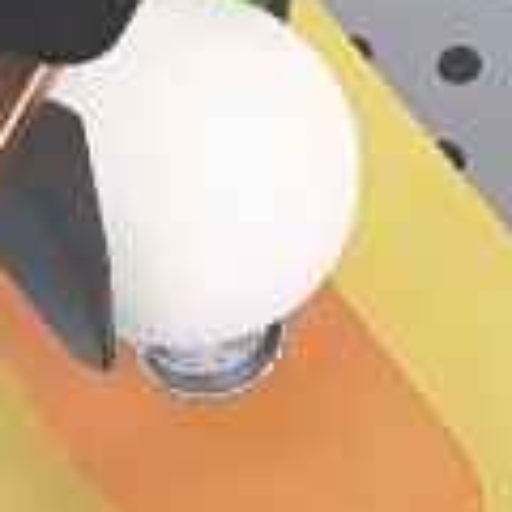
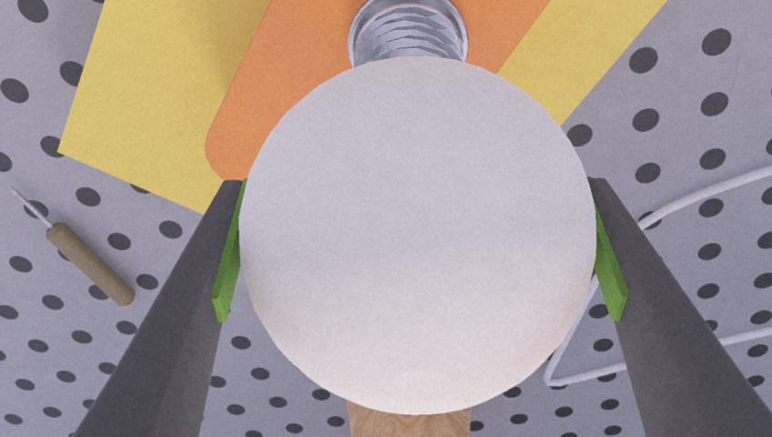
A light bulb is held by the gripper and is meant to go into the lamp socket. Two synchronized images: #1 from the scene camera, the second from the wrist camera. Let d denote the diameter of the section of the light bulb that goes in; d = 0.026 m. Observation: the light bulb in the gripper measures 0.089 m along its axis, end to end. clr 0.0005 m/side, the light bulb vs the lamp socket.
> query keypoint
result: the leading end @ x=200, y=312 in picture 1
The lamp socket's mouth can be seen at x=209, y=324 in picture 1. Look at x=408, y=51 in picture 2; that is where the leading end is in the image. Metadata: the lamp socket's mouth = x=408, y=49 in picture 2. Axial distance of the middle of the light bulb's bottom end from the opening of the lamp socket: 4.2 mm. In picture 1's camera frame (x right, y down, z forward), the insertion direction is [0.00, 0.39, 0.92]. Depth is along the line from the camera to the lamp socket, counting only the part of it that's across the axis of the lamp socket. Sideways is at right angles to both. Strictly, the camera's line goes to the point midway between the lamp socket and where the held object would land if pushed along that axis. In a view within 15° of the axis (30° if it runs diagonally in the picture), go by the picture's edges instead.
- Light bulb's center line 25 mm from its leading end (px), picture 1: x=192, y=256
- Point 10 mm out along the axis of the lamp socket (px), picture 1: x=200, y=300
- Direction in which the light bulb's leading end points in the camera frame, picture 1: [-0.12, 0.35, 0.93]
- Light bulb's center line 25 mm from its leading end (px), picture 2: x=410, y=113
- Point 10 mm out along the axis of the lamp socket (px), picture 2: x=408, y=66
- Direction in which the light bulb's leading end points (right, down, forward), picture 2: [0.00, -0.70, 0.71]
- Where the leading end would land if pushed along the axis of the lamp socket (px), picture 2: x=407, y=44
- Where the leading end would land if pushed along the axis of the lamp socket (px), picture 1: x=204, y=322

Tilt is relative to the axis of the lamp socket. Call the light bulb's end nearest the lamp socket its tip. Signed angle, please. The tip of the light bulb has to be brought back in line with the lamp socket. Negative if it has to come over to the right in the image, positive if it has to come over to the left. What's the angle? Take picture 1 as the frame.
-5°

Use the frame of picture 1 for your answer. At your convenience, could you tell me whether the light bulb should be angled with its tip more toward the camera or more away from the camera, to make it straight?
Toward

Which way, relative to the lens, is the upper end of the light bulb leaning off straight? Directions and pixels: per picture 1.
Toward the lens

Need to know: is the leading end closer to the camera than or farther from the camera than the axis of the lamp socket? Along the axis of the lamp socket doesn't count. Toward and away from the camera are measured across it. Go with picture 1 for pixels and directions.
Farther

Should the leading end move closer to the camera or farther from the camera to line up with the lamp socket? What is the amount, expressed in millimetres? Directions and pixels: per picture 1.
0.8 mm closer
